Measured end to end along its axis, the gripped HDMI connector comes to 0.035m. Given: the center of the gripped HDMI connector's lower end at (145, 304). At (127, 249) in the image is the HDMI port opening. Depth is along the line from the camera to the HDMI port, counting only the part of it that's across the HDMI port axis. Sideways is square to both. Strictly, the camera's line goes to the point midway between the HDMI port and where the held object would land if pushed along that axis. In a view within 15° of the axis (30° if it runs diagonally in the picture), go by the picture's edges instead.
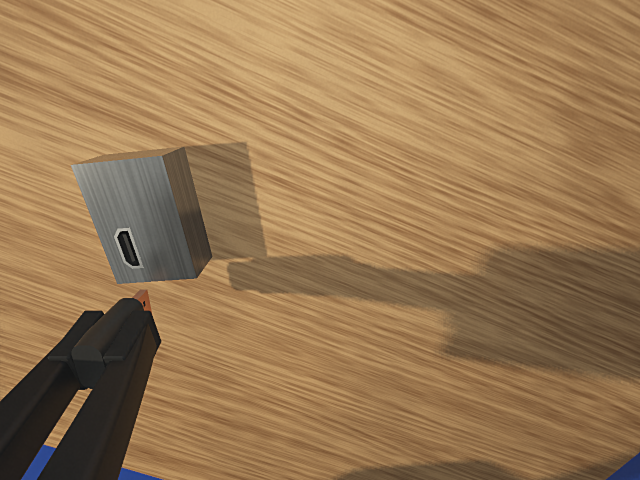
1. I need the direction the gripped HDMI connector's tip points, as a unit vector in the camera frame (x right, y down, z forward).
[0.00, -0.36, 0.93]

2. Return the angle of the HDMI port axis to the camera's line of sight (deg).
39.8 degrees

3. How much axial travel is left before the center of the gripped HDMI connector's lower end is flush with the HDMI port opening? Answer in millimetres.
3.8 mm

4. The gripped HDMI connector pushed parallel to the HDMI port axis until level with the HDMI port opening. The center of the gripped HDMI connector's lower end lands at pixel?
(149, 299)

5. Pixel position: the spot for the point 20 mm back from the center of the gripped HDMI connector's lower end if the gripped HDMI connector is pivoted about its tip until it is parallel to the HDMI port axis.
(115, 339)

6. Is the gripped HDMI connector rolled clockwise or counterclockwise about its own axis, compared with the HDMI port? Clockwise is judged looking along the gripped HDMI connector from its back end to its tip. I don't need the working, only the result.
Clockwise

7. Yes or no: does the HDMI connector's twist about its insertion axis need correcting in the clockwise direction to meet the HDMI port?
No

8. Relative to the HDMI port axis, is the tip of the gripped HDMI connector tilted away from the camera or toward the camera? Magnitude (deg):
Away, 3.9 degrees
